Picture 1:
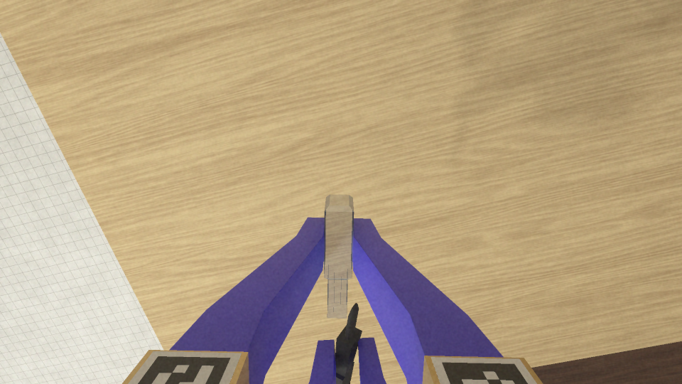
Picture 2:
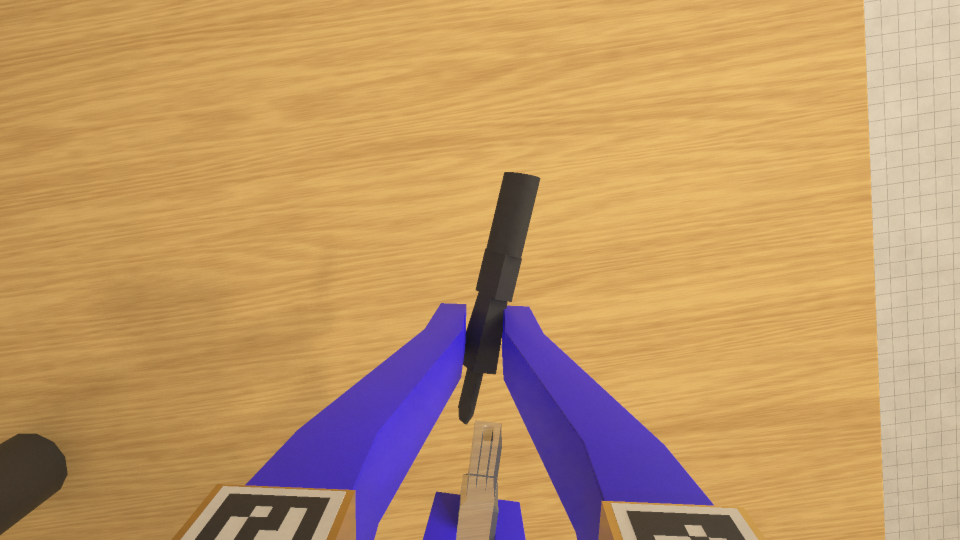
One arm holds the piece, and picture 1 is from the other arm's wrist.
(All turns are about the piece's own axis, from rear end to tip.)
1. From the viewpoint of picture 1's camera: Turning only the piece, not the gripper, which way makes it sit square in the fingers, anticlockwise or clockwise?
anticlockwise
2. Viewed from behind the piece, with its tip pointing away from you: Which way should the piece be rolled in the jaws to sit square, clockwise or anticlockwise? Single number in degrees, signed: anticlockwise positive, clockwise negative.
-28
